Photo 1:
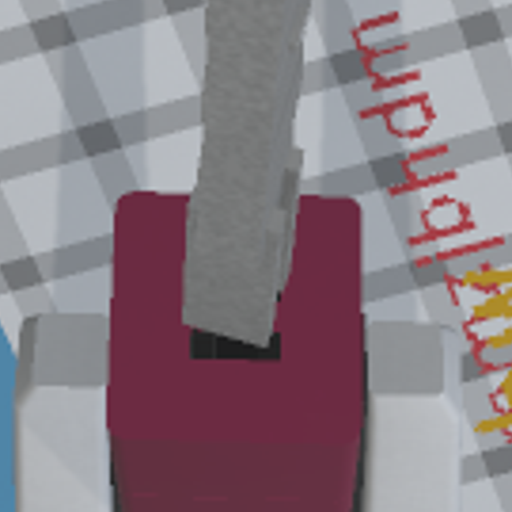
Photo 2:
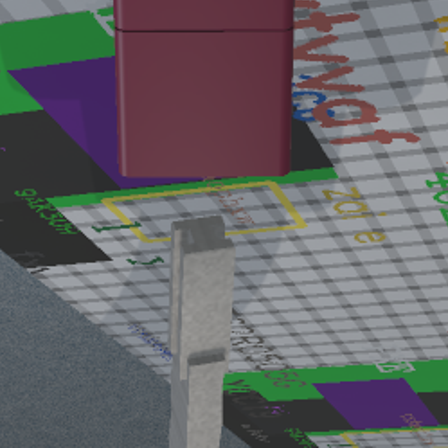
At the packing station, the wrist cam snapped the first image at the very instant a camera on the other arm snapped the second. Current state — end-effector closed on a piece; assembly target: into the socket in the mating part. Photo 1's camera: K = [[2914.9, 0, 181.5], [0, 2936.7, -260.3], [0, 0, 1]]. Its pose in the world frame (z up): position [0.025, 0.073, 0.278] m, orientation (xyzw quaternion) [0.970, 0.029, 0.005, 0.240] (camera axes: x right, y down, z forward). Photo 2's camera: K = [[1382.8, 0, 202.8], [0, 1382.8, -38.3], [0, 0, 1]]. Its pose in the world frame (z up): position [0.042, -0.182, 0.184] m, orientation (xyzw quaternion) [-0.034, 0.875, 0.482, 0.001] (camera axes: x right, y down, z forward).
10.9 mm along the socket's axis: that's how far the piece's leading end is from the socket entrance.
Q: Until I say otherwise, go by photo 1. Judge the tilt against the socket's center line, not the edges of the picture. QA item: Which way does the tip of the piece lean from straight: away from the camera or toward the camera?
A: The tip leans 5.9° toward the camera.
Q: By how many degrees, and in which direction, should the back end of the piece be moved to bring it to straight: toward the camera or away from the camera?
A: 5.9°, toward the camera
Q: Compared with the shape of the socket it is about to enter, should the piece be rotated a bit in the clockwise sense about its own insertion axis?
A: No
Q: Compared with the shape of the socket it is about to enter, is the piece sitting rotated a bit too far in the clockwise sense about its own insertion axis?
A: Yes
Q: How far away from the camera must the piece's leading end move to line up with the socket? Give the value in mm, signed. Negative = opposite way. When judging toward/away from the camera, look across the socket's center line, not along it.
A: 2
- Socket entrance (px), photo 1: (235, 315)
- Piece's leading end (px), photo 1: (236, 297)
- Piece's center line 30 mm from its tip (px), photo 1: (254, 81)
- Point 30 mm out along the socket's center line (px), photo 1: (232, 165)
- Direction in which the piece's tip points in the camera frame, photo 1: [-0.02, 0.55, 0.83]
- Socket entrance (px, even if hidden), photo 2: (204, 133)
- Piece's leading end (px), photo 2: (203, 233)
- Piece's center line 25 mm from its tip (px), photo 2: (195, 405)
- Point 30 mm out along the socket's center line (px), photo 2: (205, 367)
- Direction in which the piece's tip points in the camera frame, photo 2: [0.03, -0.87, -0.48]
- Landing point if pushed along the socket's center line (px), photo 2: (202, 143)
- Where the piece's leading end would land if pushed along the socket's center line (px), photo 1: (237, 345)
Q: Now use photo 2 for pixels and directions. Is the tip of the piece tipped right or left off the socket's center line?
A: Right
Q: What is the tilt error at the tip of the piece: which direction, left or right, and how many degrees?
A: Right, 2.1°
